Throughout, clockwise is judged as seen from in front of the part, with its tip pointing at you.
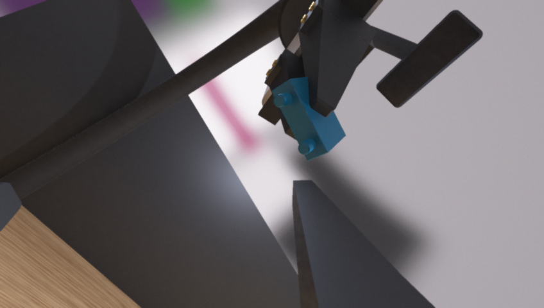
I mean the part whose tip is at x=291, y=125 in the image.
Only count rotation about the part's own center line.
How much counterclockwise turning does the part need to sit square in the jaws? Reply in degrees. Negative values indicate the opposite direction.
+17

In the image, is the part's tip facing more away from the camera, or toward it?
toward

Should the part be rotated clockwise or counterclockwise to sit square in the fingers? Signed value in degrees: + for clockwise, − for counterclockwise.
-17
